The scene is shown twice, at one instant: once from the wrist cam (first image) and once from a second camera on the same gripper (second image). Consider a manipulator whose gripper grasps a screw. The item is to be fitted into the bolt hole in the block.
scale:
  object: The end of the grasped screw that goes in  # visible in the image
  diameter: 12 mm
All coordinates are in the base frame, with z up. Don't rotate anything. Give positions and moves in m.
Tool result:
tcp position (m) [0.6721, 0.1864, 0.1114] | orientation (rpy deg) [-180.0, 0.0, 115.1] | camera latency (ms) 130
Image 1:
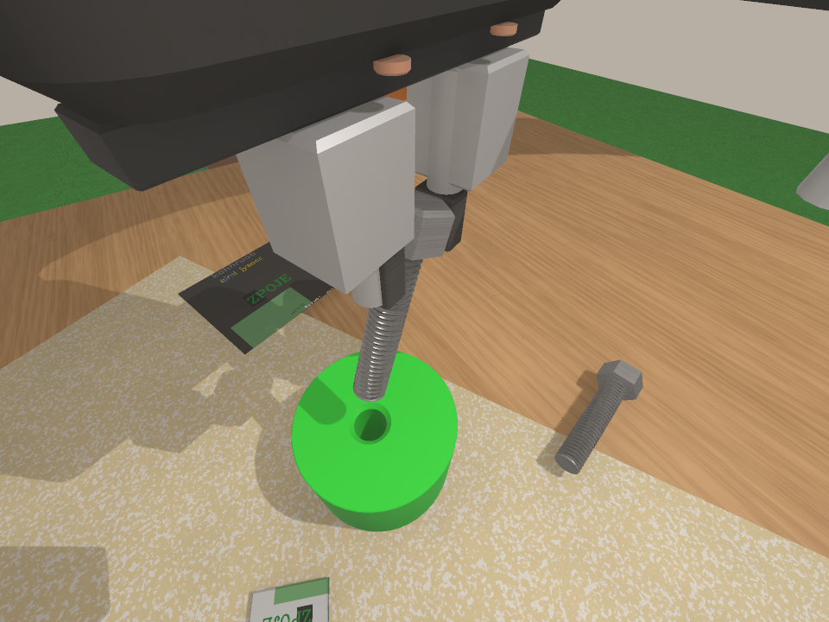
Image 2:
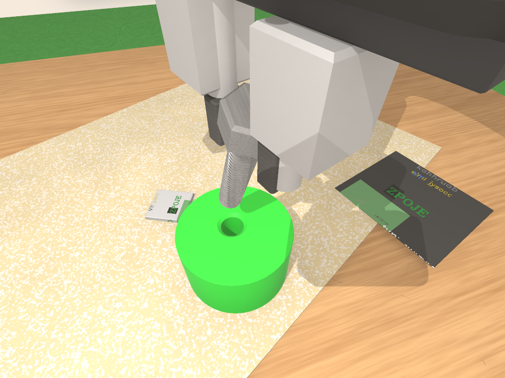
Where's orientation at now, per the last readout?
[-180.0, 0.0, 115.1]
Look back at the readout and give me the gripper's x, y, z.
[0.6721, 0.1864, 0.1114]
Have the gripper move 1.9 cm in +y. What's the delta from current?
[0.0000, 0.0190, 0.0000]
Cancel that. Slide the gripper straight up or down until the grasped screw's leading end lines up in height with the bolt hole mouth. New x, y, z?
[0.6721, 0.1864, 0.0852]
